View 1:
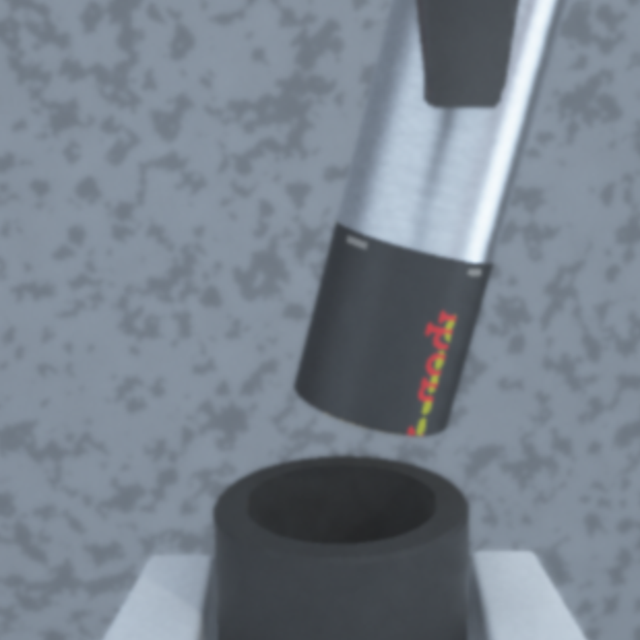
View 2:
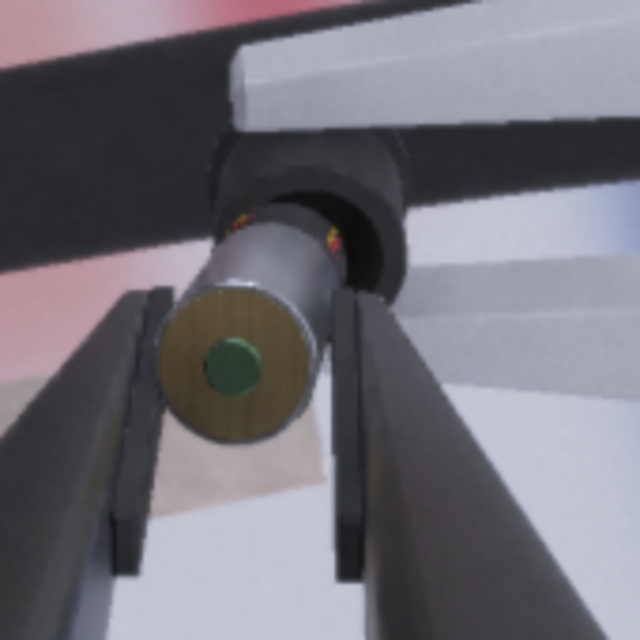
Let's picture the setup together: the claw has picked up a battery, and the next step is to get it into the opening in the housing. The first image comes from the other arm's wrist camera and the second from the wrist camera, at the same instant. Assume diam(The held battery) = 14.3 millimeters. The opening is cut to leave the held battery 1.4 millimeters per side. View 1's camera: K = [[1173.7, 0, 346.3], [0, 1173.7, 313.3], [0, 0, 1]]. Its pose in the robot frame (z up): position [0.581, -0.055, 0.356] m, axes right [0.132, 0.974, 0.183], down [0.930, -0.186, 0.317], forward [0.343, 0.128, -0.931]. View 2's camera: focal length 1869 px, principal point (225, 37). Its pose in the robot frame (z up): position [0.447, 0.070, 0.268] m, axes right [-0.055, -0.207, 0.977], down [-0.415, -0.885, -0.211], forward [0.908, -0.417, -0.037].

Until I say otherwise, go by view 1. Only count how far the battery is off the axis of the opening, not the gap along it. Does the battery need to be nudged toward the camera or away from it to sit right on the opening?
Toward it
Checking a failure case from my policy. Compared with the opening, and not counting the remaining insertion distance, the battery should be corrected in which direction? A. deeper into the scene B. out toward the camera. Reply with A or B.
B
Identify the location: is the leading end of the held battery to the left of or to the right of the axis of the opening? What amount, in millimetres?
2.6 mm right
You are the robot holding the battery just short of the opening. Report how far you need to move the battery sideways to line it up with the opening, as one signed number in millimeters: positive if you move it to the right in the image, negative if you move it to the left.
-2.6 mm
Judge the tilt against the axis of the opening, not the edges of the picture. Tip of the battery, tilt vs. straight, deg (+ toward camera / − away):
4°
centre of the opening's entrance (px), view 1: (341, 501)
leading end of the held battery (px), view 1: (369, 409)
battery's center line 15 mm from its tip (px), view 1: (412, 248)
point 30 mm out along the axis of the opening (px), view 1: (337, 165)
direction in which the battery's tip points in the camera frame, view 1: [-0.25, 0.95, 0.19]
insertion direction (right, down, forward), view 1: [0.01, 0.97, 0.25]
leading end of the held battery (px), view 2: (282, 265)
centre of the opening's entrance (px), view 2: (309, 258)
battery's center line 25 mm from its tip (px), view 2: (261, 308)
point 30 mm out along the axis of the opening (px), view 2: (309, 382)
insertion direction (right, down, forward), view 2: [0.04, -0.30, 0.95]
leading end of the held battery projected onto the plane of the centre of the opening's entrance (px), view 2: (283, 238)
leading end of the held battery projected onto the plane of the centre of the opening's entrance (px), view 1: (369, 488)
